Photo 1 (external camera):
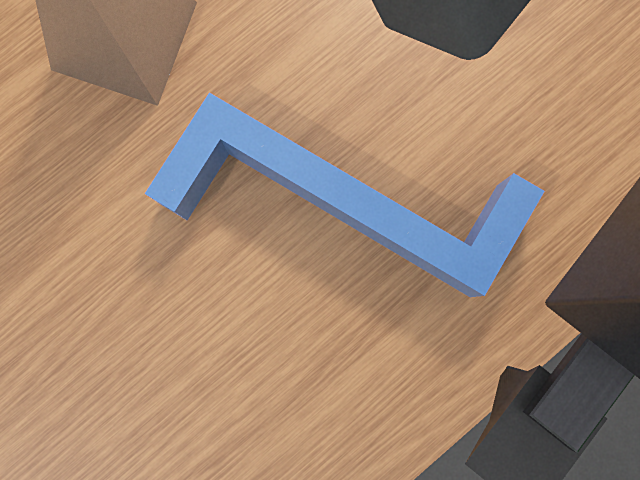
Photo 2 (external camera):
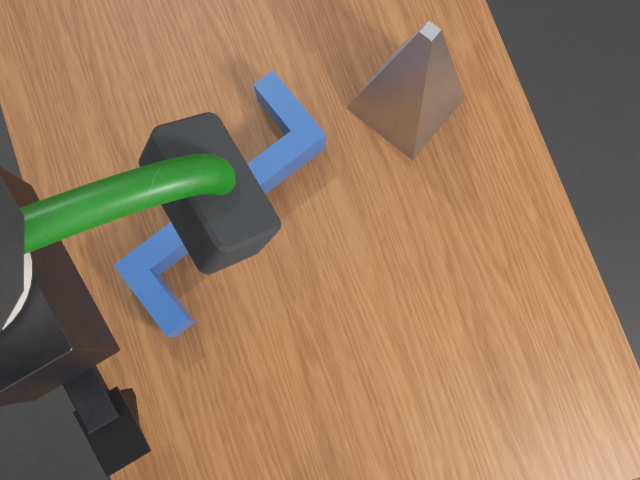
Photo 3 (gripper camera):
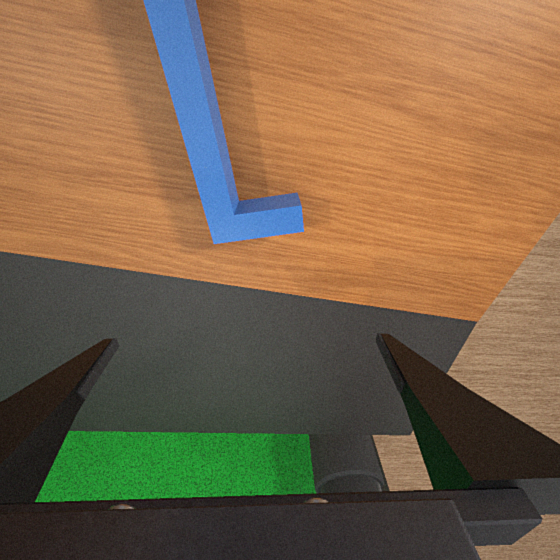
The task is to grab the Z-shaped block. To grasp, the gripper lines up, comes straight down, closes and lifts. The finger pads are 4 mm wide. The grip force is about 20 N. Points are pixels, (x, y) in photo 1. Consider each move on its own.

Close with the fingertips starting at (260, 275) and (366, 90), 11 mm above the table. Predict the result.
It's held firmly, and lifts cleanly.

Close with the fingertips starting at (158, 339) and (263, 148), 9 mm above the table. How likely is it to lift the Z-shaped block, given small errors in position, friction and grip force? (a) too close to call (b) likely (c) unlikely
c

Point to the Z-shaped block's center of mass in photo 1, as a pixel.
(343, 197)

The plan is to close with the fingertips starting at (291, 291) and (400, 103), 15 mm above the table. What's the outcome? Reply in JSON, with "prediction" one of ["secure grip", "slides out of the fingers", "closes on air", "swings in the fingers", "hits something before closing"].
{"prediction": "secure grip"}

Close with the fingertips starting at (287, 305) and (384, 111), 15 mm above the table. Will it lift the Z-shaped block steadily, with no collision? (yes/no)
yes

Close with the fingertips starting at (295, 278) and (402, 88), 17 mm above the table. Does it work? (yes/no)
yes

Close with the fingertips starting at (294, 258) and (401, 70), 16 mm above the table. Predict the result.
It's held firmly, and lifts cleanly.

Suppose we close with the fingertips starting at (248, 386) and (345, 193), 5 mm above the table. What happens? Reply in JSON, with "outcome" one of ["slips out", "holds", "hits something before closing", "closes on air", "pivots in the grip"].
{"outcome": "hits something before closing"}

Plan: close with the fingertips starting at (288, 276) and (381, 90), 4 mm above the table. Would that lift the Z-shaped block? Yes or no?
Yes
